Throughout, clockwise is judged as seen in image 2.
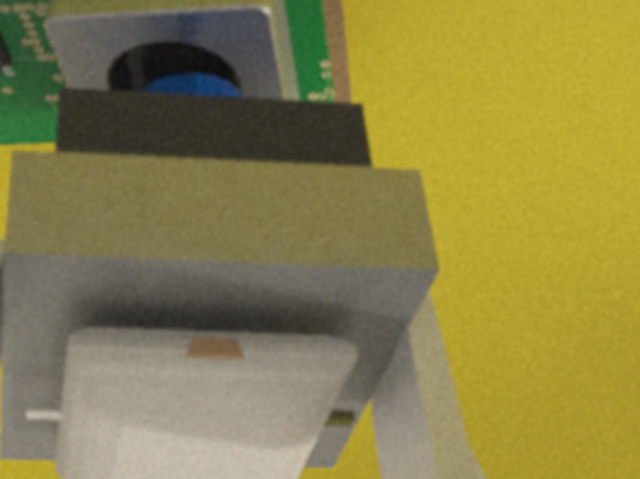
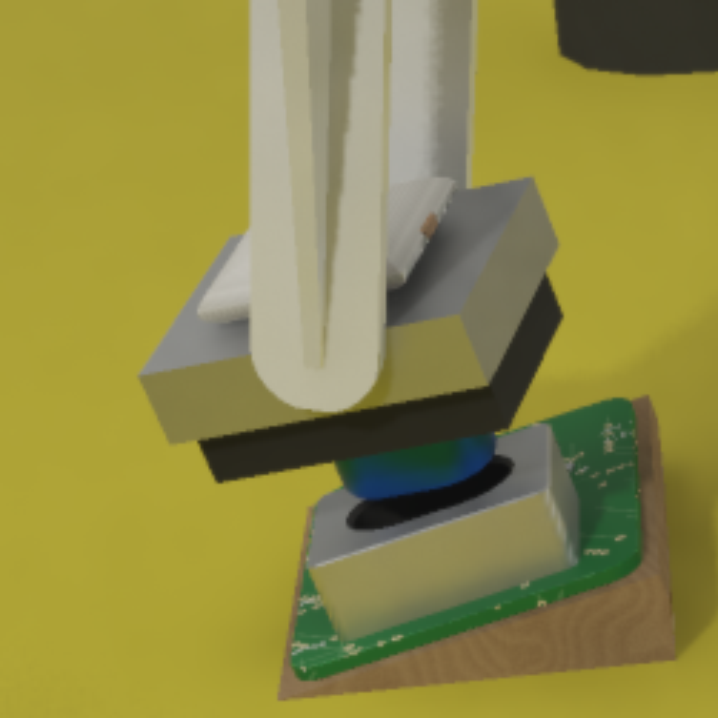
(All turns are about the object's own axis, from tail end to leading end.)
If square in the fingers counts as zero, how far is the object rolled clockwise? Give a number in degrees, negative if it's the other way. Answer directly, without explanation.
2

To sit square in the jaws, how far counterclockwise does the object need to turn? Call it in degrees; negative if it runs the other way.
2
